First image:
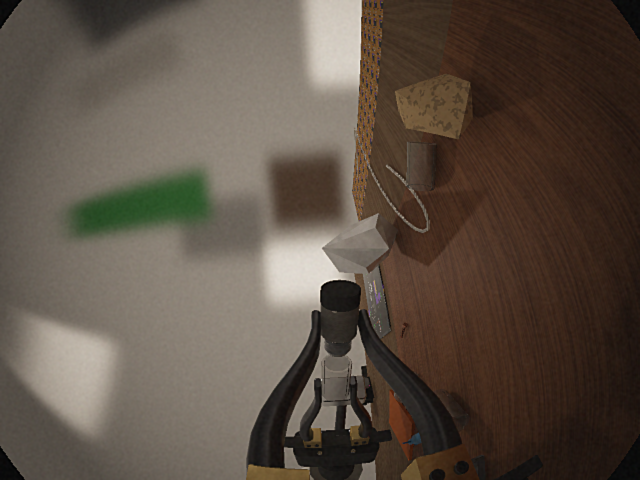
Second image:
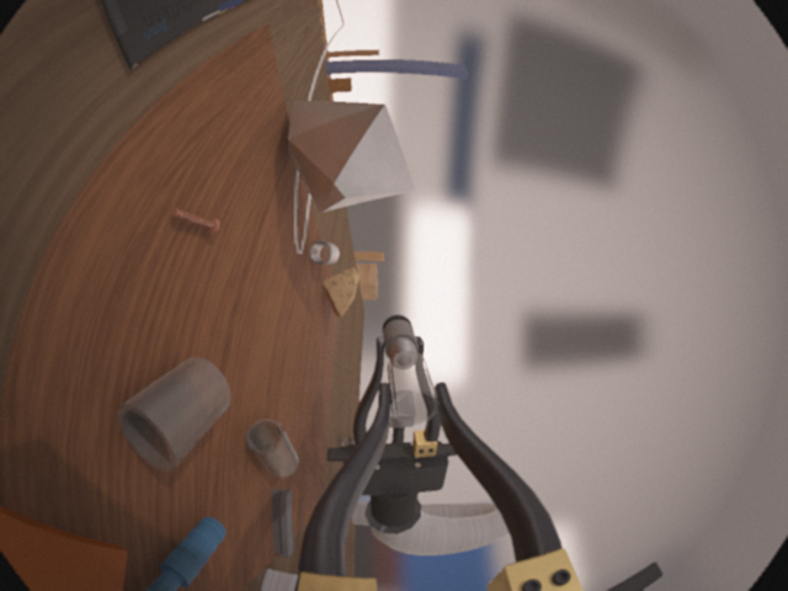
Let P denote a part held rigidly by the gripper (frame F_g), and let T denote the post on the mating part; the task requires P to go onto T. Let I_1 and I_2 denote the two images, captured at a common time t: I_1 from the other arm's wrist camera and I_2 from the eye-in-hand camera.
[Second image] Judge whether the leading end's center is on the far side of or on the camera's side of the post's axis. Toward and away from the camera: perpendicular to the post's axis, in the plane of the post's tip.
camera's side
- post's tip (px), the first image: [337, 350]
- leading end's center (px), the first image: [336, 362]
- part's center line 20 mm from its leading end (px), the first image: [335, 381]
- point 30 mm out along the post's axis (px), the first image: [335, 381]
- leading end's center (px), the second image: [407, 367]
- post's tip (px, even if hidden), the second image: [404, 360]
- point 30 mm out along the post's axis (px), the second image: [411, 391]
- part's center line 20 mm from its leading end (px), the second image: [411, 390]
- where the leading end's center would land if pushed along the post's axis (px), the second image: [403, 351]
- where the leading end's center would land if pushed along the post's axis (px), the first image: [338, 343]

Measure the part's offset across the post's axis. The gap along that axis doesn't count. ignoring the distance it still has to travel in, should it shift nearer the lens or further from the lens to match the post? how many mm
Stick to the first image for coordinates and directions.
nearer the lens, 7 mm

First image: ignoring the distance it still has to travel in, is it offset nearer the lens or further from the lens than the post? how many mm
further from the lens, 7 mm
